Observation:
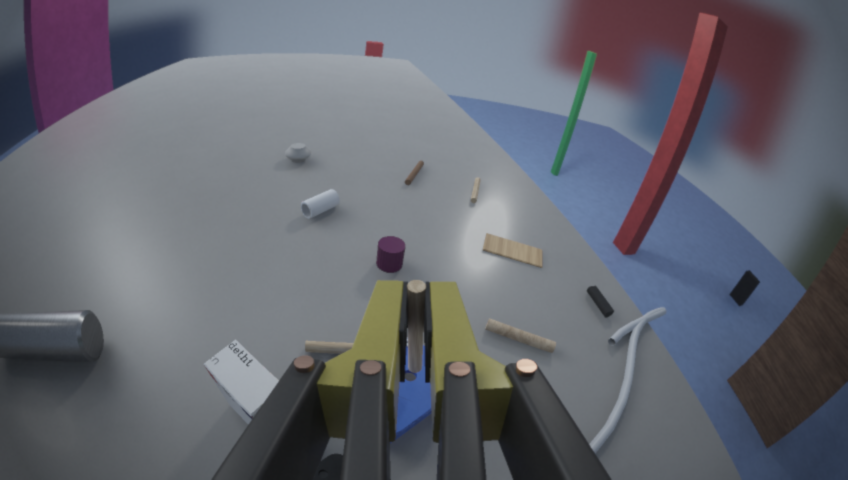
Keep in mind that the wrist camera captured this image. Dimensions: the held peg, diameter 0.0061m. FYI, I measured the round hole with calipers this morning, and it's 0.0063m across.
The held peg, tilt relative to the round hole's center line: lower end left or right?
right
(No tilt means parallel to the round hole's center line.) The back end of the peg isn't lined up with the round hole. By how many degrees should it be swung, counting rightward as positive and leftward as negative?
+8°
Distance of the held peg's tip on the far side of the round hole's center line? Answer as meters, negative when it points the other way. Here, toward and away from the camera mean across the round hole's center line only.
-0.0005
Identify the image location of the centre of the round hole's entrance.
(410,375)
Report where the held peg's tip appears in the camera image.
(415,367)
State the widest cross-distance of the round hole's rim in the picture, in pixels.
14 px
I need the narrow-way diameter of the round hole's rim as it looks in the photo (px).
12 px
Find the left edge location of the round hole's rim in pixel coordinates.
(403,373)
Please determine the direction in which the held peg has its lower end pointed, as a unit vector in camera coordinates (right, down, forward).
[-0.02, 0.83, 0.56]
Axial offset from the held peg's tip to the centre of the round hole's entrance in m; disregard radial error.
0.0088 m
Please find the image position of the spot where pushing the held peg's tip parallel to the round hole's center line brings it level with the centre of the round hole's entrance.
(412,376)
